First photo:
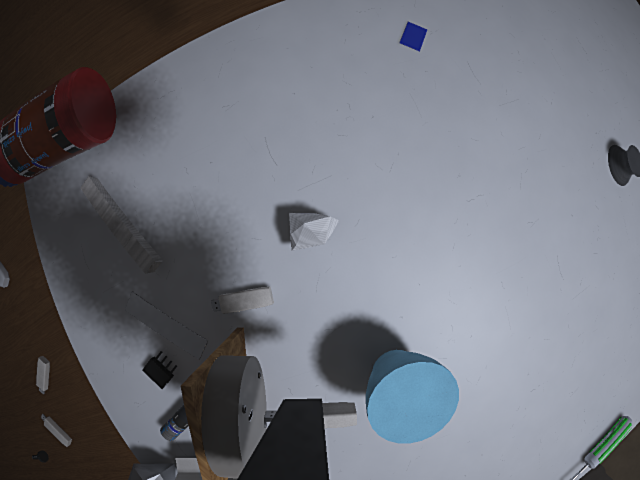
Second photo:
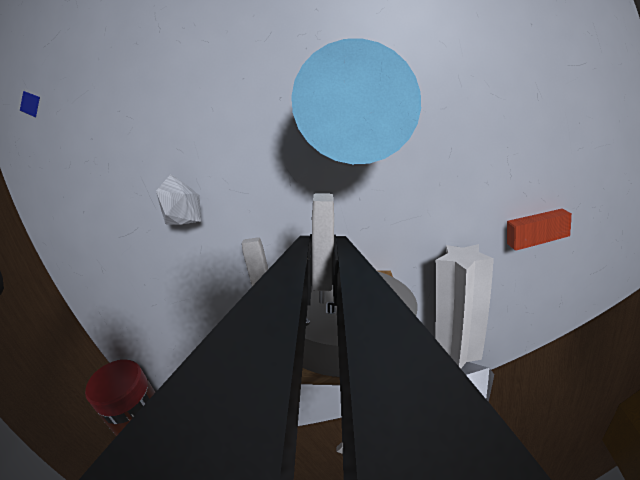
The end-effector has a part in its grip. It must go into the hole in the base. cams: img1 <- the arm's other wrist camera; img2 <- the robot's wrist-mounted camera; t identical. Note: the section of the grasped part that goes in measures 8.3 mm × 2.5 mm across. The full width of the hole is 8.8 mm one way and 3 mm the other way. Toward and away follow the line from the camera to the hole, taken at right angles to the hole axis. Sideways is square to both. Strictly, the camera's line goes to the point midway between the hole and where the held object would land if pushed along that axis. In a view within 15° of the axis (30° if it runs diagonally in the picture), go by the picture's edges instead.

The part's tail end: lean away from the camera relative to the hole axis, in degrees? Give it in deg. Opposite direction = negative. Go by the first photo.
0
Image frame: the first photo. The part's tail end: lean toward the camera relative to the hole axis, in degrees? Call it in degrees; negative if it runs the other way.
0
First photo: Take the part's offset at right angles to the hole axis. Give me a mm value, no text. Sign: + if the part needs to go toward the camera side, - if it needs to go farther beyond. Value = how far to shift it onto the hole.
-7.1
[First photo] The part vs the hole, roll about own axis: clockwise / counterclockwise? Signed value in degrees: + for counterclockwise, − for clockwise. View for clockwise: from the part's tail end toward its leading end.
1
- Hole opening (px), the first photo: x=250, y=415
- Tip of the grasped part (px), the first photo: x=265, y=415
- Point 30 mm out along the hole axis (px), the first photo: x=311, y=416
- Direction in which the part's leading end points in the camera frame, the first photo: [-1.00, 0.05, 0.00]
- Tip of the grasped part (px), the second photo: x=322, y=298
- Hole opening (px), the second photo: x=330, y=307
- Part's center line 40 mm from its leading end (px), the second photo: x=323, y=203
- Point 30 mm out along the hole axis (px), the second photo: x=332, y=244
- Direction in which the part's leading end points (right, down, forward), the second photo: [0.00, 0.93, 0.38]
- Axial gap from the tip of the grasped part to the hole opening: 8.6 mm
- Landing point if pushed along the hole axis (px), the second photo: x=321, y=315
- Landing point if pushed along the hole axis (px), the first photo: x=247, y=415
